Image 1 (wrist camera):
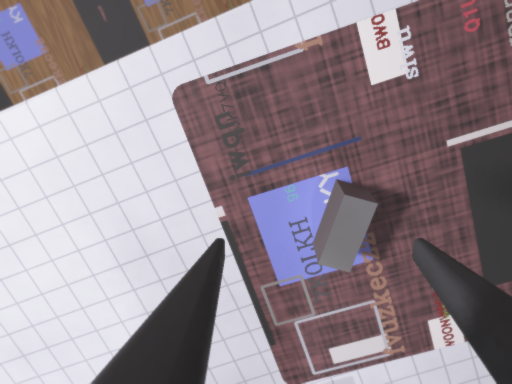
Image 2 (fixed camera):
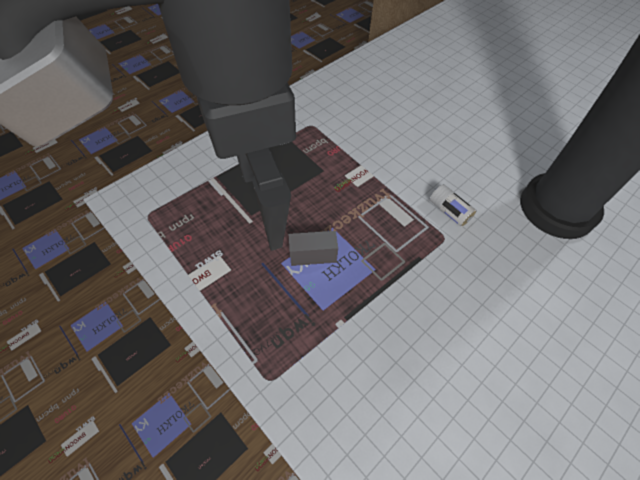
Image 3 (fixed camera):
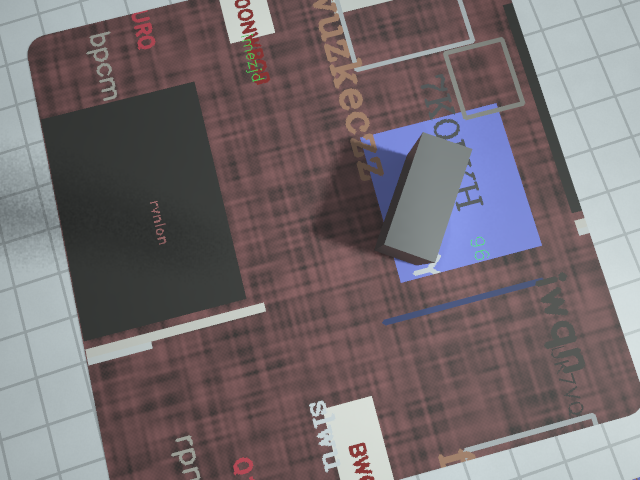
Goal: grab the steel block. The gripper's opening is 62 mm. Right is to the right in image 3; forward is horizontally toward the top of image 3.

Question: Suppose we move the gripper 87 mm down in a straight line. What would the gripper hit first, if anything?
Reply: Nothing
